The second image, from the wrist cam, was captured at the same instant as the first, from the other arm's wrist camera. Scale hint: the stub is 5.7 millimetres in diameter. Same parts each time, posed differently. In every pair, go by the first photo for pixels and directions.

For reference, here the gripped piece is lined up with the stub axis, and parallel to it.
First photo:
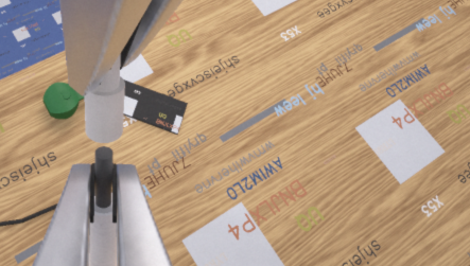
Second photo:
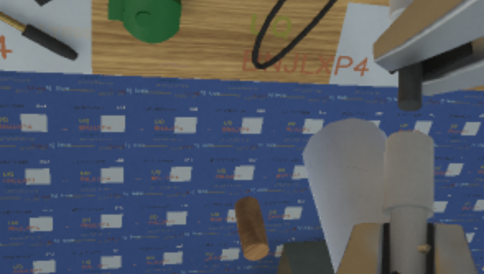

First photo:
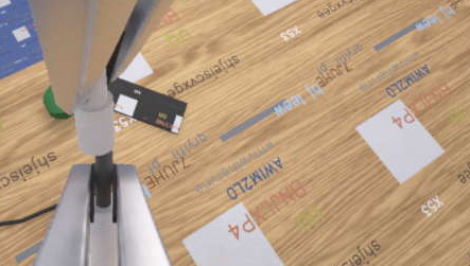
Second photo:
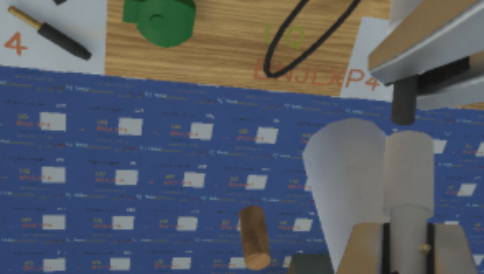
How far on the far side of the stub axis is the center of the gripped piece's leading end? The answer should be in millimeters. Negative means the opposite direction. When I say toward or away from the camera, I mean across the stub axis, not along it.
-0.6

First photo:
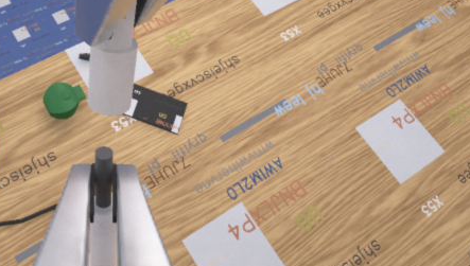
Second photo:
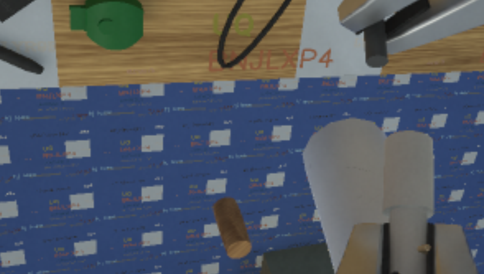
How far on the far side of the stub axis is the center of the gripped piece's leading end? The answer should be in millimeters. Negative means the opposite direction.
-8.2

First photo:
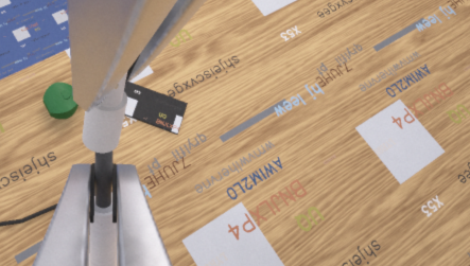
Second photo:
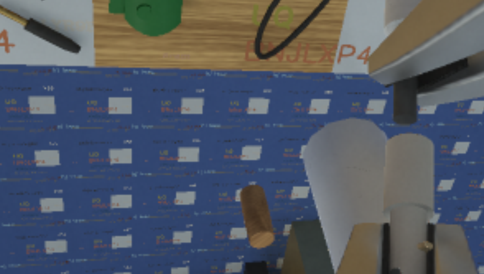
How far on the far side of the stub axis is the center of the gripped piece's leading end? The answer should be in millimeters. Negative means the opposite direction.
-0.6
